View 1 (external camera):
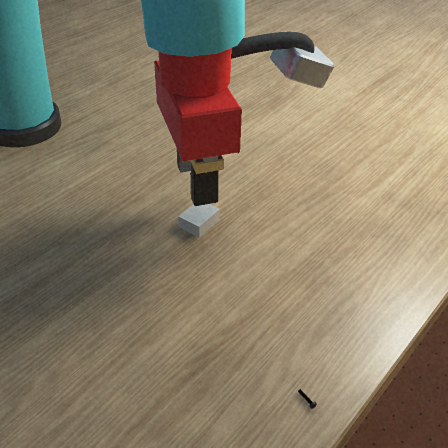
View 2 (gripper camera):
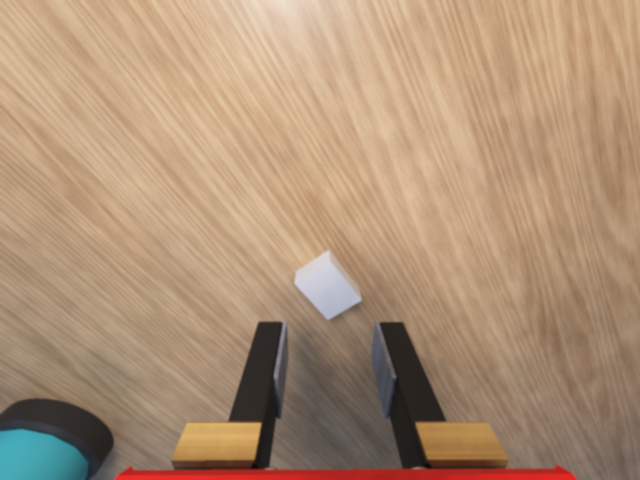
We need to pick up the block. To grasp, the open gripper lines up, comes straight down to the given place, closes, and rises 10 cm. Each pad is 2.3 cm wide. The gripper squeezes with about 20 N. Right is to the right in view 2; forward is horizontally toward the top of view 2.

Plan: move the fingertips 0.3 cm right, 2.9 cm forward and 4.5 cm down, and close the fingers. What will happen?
It slips out as the fingers close.

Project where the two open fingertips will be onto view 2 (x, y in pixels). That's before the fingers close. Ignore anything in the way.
[298, 243] and [367, 244]

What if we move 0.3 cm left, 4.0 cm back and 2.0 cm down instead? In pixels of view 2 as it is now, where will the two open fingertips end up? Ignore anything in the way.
[289, 365] and [356, 365]
